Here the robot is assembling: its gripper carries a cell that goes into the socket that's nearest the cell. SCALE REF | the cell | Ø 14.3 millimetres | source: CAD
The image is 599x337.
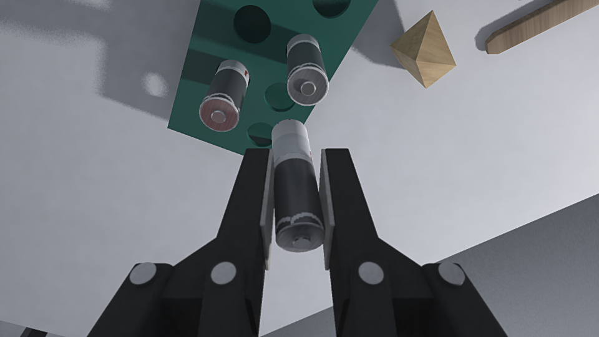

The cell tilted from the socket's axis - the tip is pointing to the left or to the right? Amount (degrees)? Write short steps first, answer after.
Tip at (289,133)
50 mm back along its center line: (301,239)
If it were straight, that would be at (290,235)
The difference has a component of 11.2 px to the right
At about 3.66 px/mm, that's 11.2 / 3.66 = 3.1 mm
Its tail end leans asin(3.1 / 50) = 4° that way, so its tip points to the left
Answer: 4° left

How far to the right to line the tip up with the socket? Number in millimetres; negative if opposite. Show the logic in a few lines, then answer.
Tip at (289,133), socket at (280,97)
Gap along the axis ≈ 30.0 mm
Pushed straight in, it lands at (288,99)
Its miss has a component of 8.5 px to the right
Scale that way ≈ 2.08 px/mm
Offset = 8.5 / 2.08 = 4.1 mm
Answer: -4.1

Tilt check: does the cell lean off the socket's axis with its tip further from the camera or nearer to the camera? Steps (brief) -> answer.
Tip at (289,133)
50 mm back along its center line: (301,239)
If it were straight, that would be at (290,235)
The difference has a component of 4.1 px further from the camera
At about 2.25 px/mm, that's 4.1 / 2.25 = 1.8 mm
Its tail end leans asin(1.8 / 50) = 2° that way, so its tip points nearer to the camera
Answer: nearer
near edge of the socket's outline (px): (280,82)
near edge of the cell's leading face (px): (289,118)
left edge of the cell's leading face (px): (271,134)
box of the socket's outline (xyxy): [264, 82, 296, 112]
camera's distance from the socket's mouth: 14.3 cm
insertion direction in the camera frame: [-0.03, -0.64, 0.77]
